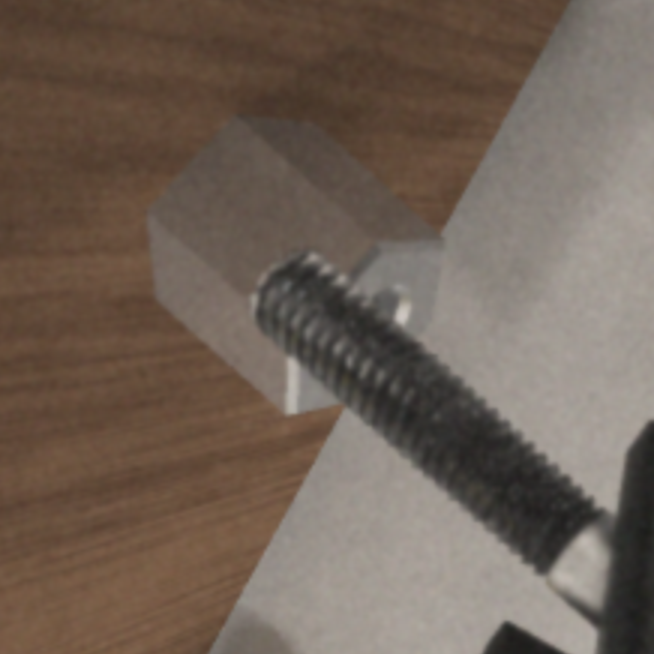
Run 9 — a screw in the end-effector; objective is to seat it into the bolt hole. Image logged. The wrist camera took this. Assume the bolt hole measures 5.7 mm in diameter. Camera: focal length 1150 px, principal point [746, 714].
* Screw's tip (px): [284, 286]
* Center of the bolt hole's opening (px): [371, 331]
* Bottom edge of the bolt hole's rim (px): [339, 368]
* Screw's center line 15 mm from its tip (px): [514, 491]
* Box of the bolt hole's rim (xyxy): [335, 292, 405, 370]
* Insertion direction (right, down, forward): [-0.75, -0.67, -0.03]
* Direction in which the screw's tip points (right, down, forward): [-0.75, -0.67, -0.03]
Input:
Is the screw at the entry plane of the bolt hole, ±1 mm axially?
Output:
Yes
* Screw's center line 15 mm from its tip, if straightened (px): [514, 491]
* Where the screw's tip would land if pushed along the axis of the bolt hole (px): [282, 284]
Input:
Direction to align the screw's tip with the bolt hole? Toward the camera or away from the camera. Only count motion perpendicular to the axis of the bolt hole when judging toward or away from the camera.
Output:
Away
